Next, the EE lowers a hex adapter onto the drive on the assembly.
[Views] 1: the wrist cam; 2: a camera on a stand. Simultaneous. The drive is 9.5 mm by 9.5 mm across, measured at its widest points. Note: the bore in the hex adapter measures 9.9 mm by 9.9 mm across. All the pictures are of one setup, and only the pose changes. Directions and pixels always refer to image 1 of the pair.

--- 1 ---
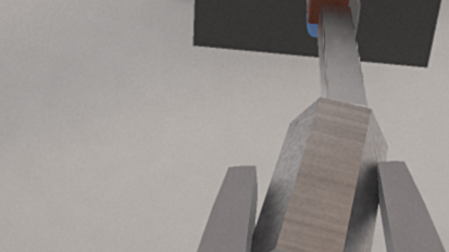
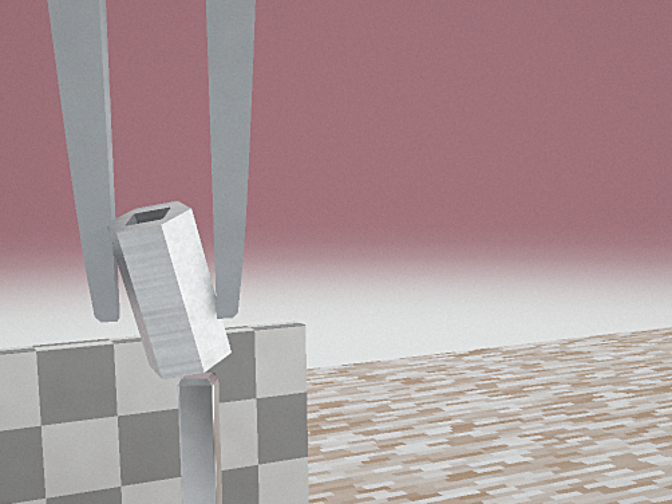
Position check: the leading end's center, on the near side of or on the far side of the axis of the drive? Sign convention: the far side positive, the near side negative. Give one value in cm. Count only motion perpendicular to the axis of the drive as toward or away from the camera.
-0.04
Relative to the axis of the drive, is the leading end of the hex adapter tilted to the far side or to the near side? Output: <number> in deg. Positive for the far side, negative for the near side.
-10.8
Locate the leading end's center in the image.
(338, 133)
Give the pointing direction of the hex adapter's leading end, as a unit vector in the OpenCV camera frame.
[0.20, -0.62, 0.76]

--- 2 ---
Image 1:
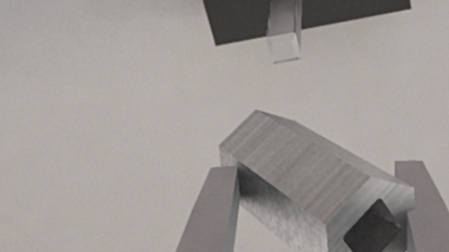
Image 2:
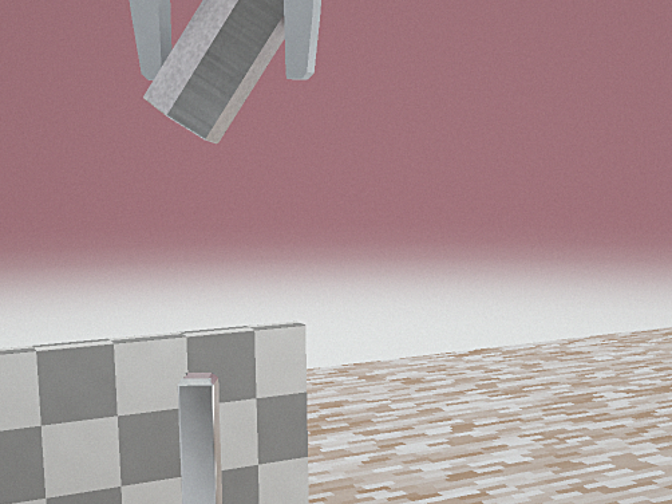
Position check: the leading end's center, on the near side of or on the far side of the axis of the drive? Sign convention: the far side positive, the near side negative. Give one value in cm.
-0.31
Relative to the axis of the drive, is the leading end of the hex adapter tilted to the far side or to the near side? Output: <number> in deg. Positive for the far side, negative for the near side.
12.0
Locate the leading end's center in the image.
(259, 155)
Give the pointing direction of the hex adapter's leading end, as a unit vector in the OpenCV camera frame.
[-0.55, -0.26, 0.80]

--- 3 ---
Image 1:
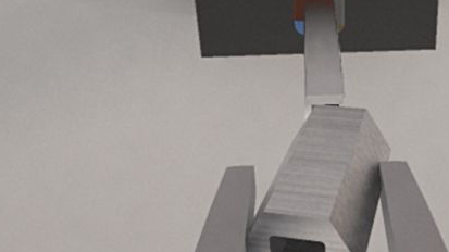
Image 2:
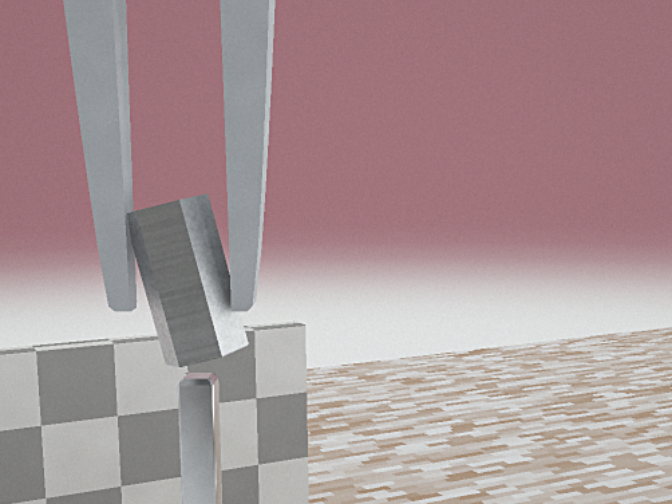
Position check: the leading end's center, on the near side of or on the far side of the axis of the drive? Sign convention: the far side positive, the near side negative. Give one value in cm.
0.39
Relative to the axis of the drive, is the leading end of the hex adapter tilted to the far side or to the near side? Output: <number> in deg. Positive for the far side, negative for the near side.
2.6
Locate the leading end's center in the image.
(341, 144)
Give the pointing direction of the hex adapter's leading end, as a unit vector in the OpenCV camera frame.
[0.23, -0.42, 0.88]

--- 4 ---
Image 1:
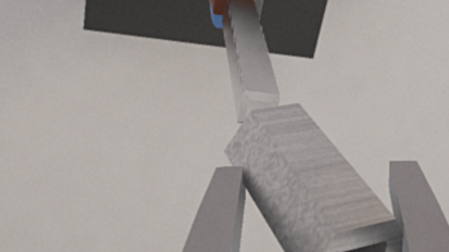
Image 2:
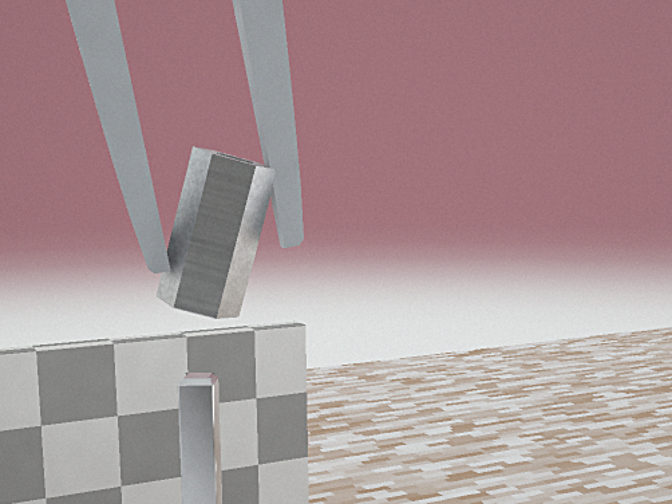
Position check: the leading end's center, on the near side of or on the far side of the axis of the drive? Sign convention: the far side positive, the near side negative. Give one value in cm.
-0.26
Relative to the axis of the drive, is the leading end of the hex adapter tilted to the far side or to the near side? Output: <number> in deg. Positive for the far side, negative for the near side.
-5.4
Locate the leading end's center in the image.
(270, 142)
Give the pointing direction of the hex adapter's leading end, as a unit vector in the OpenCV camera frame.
[-0.43, -0.48, 0.77]
